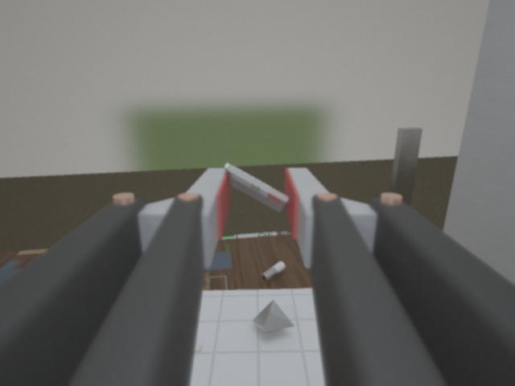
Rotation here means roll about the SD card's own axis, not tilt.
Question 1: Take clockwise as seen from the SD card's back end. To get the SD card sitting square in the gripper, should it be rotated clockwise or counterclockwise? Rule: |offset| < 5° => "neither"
Counterclockwise
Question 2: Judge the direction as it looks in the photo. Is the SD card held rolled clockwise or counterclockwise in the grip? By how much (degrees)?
29.6° clockwise
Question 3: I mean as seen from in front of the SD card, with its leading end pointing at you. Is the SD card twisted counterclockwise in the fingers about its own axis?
Yes
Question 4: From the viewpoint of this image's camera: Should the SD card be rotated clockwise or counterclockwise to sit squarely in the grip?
Counterclockwise
